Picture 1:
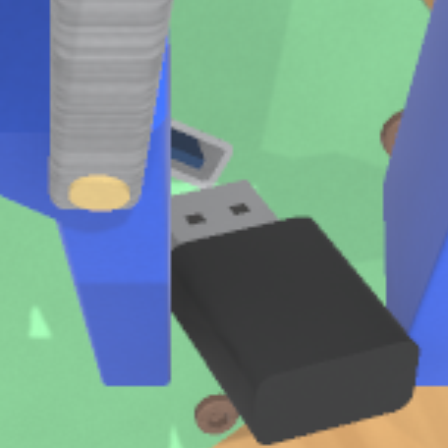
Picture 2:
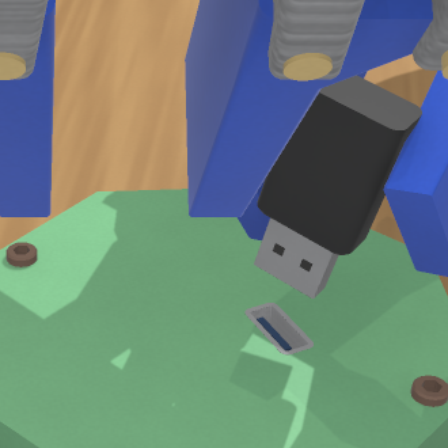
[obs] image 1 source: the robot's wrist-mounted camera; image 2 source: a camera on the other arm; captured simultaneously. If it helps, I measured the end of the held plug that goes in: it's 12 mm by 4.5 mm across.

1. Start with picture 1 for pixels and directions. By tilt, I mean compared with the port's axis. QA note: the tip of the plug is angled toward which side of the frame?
Left
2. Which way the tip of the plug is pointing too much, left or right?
It points too much to the left.
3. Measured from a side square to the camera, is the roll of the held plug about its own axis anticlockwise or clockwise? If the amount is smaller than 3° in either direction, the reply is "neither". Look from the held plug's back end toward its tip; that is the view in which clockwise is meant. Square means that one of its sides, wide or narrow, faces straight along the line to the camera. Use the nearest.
Clockwise
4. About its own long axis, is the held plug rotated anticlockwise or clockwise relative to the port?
Anticlockwise
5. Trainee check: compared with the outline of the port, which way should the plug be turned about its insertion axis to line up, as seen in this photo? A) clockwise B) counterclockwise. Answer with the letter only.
A
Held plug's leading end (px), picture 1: x=197, y=206
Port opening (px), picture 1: x=173, y=148
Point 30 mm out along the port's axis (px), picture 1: x=224, y=297
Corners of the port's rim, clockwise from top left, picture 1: x=137, y=112, x=226, y=150, x=207, y=182, x=119, y=147
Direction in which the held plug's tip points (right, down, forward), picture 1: [-0.36, -0.68, 0.64]
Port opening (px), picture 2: x=278, y=328
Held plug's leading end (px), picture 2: x=288, y=276
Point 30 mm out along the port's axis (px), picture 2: x=299, y=182
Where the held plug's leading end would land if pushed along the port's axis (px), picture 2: x=281, y=330
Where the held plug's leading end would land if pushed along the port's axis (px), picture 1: x=178, y=151
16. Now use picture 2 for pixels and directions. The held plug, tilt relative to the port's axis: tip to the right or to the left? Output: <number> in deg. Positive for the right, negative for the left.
-10
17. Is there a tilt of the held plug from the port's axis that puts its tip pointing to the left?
Yes
